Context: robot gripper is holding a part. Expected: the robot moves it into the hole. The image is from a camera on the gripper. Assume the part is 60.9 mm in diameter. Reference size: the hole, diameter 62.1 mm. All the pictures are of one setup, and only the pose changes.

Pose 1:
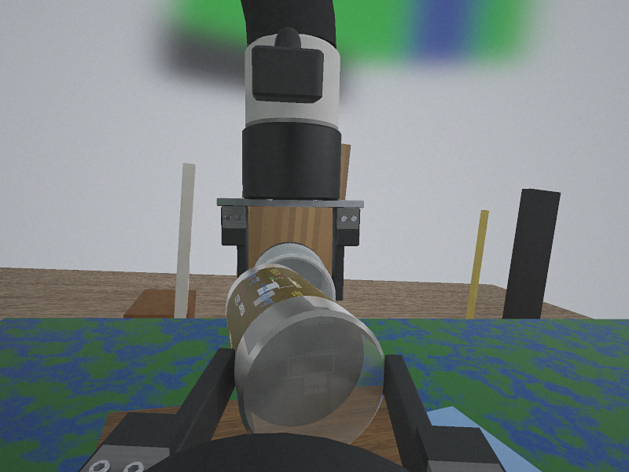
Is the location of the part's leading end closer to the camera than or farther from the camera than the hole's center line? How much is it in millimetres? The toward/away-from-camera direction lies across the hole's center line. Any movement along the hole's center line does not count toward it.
closer, 2 mm
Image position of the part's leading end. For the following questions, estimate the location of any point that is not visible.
(268, 304)

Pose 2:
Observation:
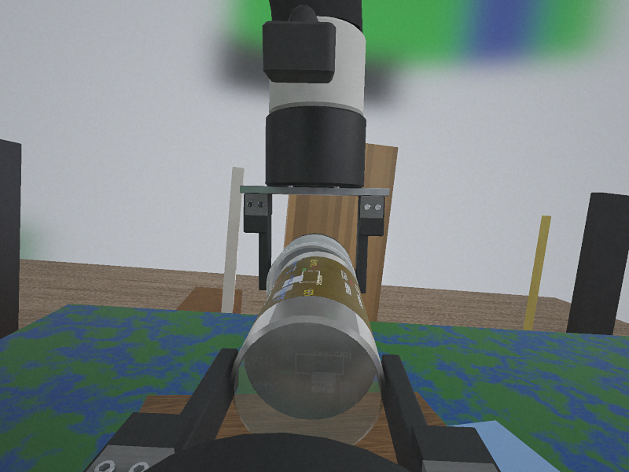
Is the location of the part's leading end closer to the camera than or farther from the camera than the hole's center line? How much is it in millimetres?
closer, 1 mm
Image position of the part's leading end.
(317, 291)

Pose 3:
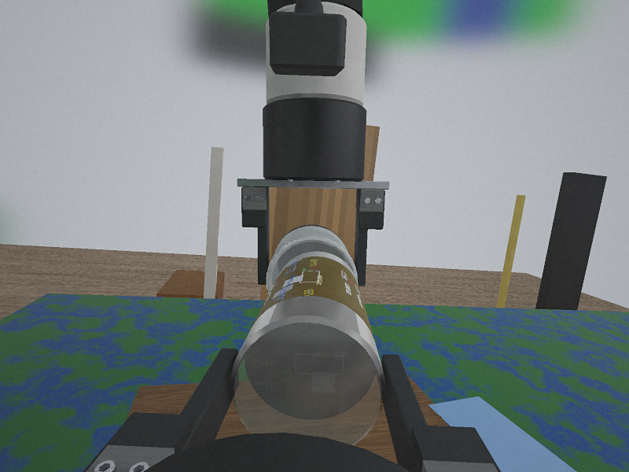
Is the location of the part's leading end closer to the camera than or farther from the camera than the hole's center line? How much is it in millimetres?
farther, 3 mm
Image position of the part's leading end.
(317, 291)

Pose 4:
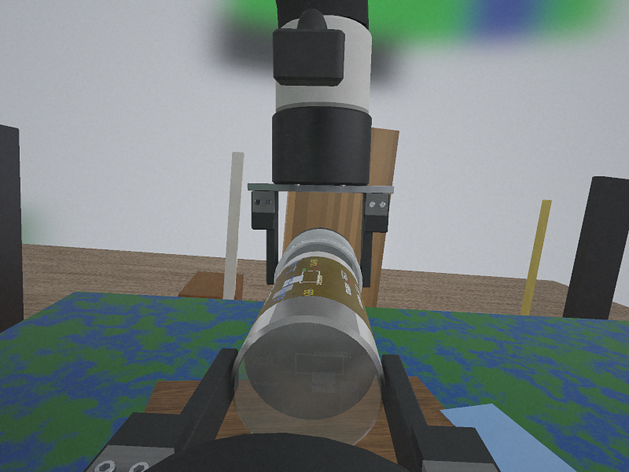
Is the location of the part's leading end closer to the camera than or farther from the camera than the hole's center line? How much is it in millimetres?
0 mm
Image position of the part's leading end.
(317, 291)

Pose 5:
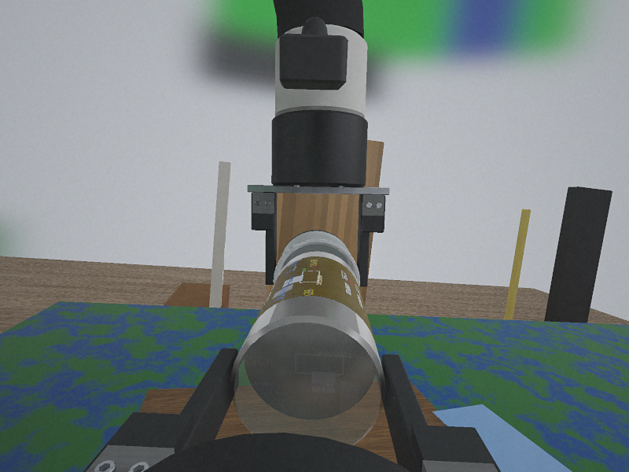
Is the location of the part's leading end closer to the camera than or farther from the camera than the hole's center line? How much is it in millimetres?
0 mm
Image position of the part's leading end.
(317, 291)
